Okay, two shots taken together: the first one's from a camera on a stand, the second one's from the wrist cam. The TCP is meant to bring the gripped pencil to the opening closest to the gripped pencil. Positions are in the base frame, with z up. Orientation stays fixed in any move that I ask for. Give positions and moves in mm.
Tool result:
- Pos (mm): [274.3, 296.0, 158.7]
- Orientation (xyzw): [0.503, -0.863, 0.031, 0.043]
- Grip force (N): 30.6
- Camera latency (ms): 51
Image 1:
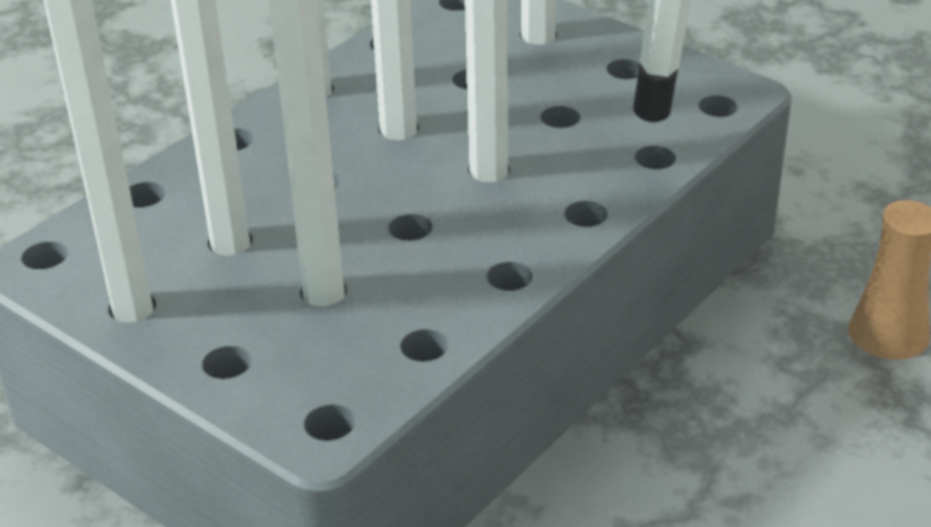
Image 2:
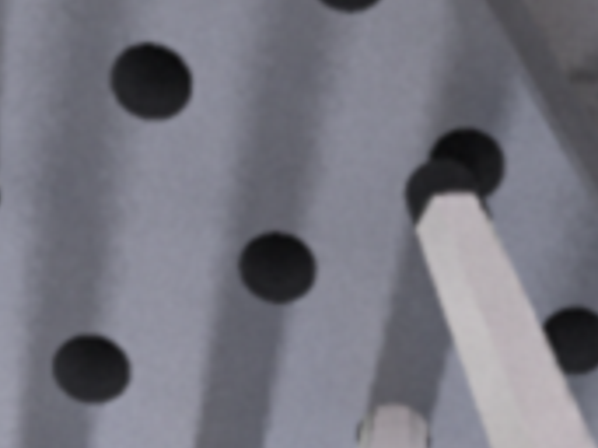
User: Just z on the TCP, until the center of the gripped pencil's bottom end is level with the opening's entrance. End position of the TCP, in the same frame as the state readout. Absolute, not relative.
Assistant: [274.3, 296.0, 148.7]
